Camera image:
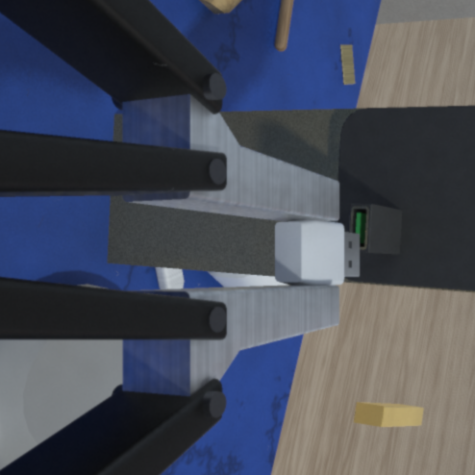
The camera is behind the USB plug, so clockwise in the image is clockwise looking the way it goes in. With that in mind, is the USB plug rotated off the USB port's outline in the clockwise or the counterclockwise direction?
It's rotated off in the counterclockwise direction.

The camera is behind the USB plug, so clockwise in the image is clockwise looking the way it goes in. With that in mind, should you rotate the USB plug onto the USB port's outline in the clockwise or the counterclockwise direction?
Rotate it in the clockwise direction.

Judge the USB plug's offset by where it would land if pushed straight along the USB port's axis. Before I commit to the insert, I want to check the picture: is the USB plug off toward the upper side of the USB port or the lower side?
It's off toward the lower side in the picture.

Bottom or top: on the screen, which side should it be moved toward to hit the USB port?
top

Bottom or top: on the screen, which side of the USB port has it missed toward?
bottom

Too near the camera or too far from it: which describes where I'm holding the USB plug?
Too near the camera.

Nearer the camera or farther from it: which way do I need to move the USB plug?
Farther from it.

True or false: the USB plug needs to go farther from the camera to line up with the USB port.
True
